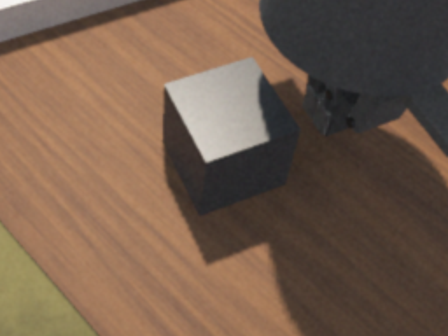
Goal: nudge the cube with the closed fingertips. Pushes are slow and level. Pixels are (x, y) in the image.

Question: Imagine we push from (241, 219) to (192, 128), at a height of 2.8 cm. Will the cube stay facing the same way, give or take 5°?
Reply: No.
